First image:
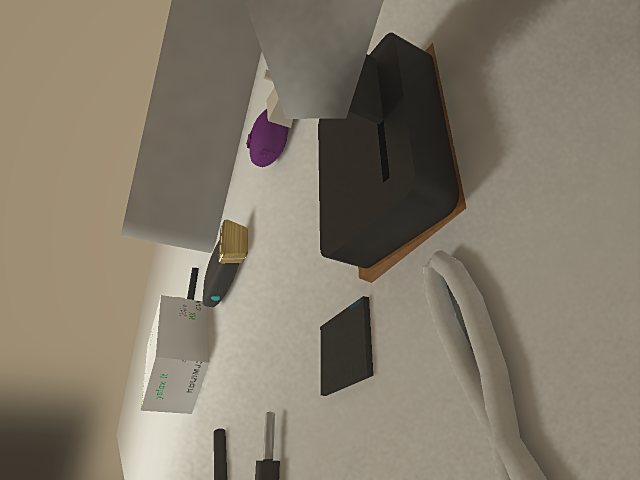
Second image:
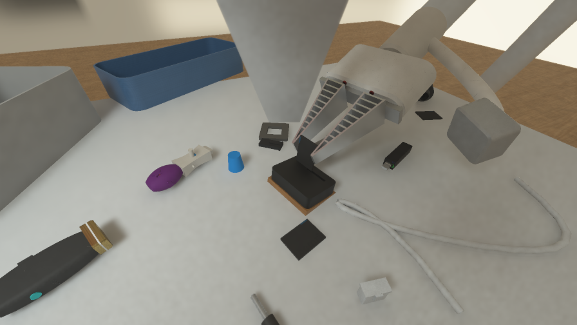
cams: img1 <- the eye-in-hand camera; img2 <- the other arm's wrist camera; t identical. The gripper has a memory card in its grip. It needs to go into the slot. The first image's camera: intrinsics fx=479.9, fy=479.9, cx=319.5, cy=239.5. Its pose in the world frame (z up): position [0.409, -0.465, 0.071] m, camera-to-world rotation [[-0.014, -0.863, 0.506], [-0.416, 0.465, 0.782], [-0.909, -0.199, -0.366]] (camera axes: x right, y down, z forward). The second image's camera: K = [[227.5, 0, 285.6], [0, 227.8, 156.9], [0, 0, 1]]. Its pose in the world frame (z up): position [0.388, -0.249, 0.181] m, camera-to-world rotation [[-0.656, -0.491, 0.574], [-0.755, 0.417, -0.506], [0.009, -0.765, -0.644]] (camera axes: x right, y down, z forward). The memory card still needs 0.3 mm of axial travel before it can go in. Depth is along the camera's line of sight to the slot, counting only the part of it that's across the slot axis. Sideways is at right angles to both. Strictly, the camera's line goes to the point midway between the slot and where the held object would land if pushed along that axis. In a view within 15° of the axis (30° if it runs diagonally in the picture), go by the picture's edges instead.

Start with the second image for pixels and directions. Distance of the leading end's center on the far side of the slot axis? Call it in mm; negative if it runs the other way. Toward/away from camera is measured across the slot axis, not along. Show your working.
The second image: leading end at (304, 165), slot at (316, 174)
The first image: leading end at (377, 90), slot at (382, 142)
Let g be the gap along the axis, d the offset away from the second image's camera, and s the offset to the right in the second image
s ≈ -14.4 mm
In the second image it looks 7.1 mm out along the axis: 0.79 g + 0.62 d + 0.02 s = 7.1
In the first image it looks -12.6 mm across the axis (down is positive): -1.0 d + 0.06 s = -12.6
Solving: g = 0.1 mm, d = 11.7 mm
Final answer: 11.7

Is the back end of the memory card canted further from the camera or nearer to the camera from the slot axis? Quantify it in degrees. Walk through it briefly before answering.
If it were straight, the memory card would be seen about 54° from end-on
It's seen about 53° from end-on
Its back end leans 54 - 53 = 1° nearer to the camera, so its leading end points further from the camera
Final answer: nearer, 1 deg

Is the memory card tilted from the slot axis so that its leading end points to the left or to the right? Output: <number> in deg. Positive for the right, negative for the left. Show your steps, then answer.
Leading end at (304, 165)
30 mm back along its center line: (308, 141)
If it were straight, that would be at (308, 141)
The difference has a component of 0.4 px to the right
At about 0.99 px/mm, that's 0.4 / 0.99 = 0.4 mm
Its back end leans asin(0.4 / 30) = 1° that way, so its leading end points to the left
Final answer: -1

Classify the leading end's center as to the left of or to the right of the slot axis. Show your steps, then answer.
Leading end at (304, 165), slot at (316, 174)
Gap along the axis ≈ 0.3 mm
Pushed straight in, it lands at (304, 165)
Its miss has a component of 13.6 px to the left
Scale that way ≈ 0.95 px/mm
Offset = 13.6 / 0.95 = 14.3 mm
Final answer: left

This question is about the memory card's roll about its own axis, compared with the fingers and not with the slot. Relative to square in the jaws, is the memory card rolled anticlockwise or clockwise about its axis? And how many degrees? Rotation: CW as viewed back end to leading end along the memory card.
0 deg
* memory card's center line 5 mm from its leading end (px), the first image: (363, 83)
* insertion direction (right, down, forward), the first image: [0.85, 0.25, 0.46]
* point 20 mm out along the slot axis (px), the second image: (319, 159)
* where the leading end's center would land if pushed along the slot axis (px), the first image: (378, 91)
